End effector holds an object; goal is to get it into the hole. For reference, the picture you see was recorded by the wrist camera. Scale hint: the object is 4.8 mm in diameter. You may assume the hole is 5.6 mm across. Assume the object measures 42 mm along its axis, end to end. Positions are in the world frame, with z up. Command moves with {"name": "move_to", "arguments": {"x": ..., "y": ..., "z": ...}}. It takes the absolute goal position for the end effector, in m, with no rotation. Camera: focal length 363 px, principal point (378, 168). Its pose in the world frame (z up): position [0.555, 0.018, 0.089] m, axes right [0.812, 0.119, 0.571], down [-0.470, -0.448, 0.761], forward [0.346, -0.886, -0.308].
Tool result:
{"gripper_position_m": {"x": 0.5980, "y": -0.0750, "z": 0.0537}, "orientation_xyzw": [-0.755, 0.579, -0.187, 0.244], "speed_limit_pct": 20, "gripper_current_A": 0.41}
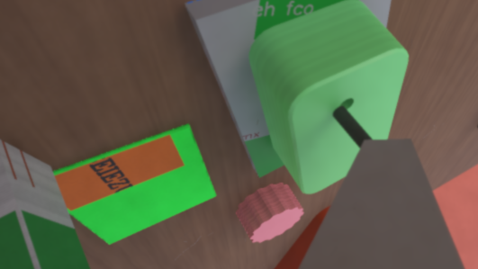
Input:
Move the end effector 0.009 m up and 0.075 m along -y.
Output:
{"name": "move_to", "arguments": {"x": 0.5980, "y": -0.1500, "z": 0.0627}}

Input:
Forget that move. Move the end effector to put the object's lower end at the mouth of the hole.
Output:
{"name": "move_to", "arguments": {"x": 0.6013, "y": -0.0742, "z": 0.0531}}
